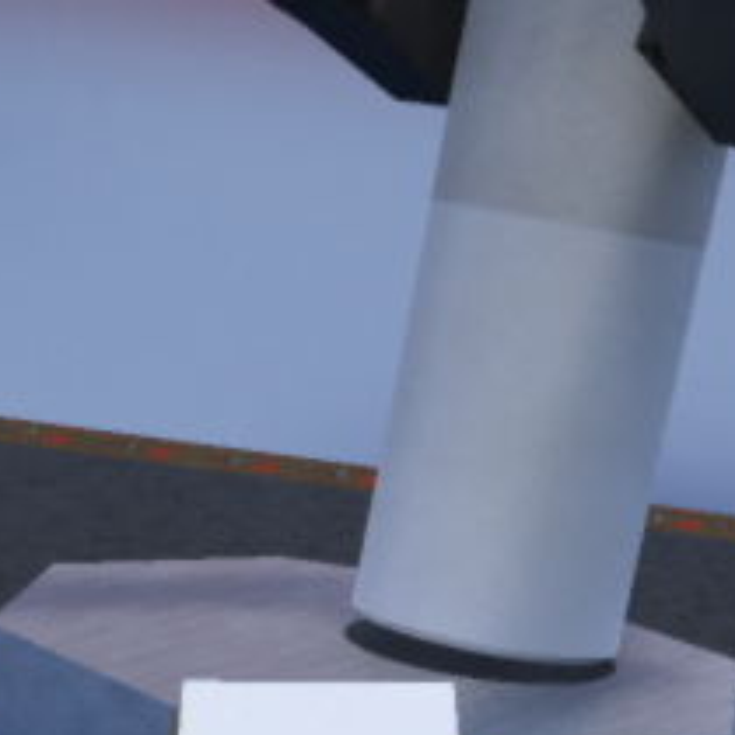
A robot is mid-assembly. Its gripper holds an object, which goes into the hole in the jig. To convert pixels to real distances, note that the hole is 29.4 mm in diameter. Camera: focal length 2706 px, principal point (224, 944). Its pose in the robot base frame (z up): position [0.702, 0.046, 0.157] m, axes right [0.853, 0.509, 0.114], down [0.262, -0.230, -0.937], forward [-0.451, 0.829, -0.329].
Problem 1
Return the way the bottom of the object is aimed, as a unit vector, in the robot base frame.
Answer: [-0.02, -0.09, -1.00]
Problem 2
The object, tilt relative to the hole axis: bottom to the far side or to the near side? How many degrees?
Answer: 4° to the near side
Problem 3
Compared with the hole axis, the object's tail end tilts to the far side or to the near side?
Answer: Far side
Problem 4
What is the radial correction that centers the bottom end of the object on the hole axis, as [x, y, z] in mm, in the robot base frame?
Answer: [-0.1, 0.0, 0.0]
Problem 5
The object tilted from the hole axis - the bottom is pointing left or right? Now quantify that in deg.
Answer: 3° left
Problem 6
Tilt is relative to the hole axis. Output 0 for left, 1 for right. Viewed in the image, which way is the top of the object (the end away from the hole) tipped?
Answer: 1
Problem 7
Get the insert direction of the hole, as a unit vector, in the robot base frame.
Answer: [0.00, 0.00, -1.00]
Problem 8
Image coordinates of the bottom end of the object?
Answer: (482, 635)
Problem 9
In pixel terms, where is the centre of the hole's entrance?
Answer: (479, 648)
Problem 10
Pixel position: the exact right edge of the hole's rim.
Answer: (616, 667)
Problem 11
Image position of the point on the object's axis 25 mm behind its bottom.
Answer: (530, 402)
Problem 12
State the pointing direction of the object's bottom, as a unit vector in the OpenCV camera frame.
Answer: [-0.18, 0.95, 0.26]
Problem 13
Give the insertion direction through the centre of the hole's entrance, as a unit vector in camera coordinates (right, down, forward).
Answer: [-0.11, 0.94, 0.33]
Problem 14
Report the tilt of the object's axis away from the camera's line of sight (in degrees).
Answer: 82
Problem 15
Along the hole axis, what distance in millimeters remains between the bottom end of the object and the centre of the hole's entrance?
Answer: 1.4 mm
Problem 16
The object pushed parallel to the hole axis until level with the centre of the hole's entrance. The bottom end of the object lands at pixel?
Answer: (480, 648)
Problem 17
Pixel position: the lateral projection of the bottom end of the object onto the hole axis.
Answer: (481, 635)
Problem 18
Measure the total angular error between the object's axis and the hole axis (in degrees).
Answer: 6
